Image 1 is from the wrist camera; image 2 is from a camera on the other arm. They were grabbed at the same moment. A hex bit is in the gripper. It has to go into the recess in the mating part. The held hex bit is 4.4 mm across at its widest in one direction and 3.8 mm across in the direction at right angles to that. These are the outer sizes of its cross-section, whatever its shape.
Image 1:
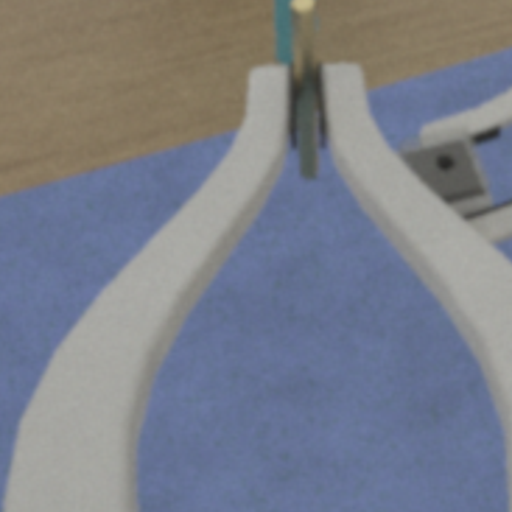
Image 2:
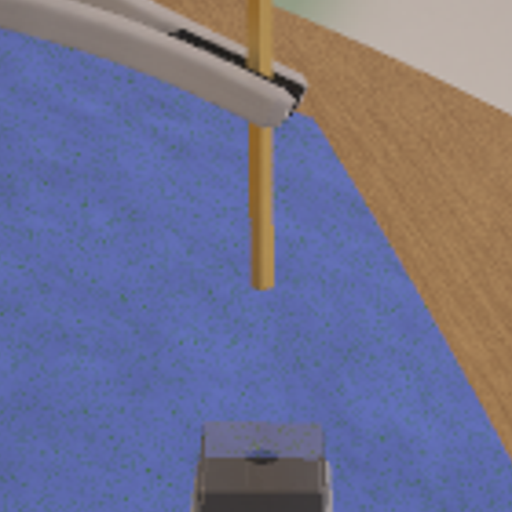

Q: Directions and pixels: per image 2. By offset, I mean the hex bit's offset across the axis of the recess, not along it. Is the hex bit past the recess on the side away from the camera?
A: Yes
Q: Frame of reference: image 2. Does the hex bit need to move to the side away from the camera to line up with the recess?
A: No
